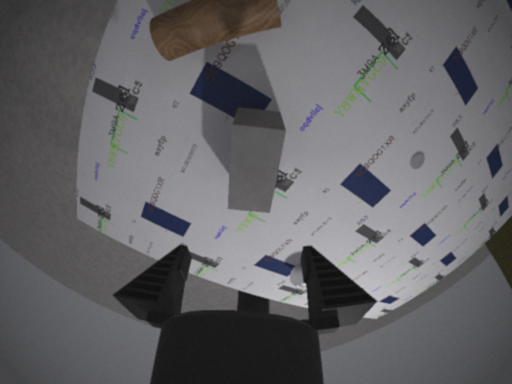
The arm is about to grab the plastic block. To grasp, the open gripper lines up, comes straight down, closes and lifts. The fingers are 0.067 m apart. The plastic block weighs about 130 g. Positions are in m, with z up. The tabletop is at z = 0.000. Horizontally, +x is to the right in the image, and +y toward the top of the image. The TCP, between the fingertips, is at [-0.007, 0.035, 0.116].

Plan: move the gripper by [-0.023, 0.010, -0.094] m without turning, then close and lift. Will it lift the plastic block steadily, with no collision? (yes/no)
no

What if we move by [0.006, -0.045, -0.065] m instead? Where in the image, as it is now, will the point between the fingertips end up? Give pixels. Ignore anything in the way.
[255, 226]

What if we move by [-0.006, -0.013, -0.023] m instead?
[239, 237]

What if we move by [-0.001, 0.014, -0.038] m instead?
[245, 195]

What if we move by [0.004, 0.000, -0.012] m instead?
[251, 237]

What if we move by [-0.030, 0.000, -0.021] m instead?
[201, 226]

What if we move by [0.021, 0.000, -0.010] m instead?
[278, 240]

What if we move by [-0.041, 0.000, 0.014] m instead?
[172, 269]

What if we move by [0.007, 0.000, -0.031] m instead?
[257, 216]
